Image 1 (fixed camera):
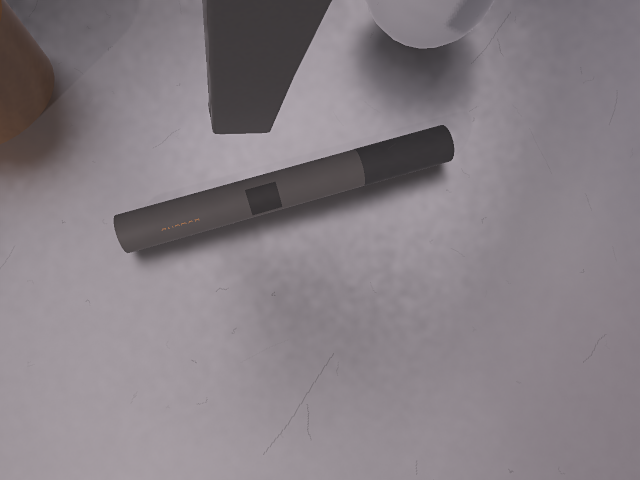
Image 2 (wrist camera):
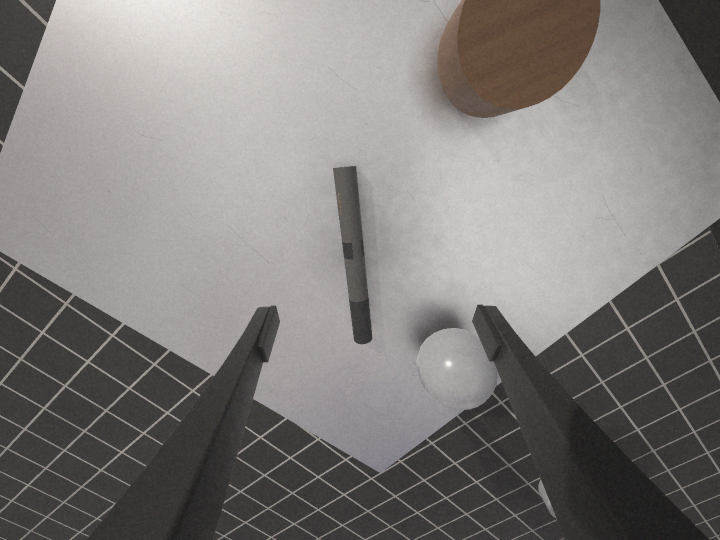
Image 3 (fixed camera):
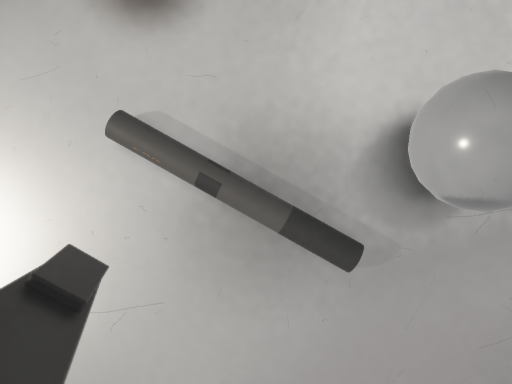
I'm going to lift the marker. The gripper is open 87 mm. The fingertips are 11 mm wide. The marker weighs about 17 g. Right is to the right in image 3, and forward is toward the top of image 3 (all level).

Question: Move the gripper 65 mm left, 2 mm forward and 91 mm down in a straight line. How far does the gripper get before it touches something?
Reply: All the way
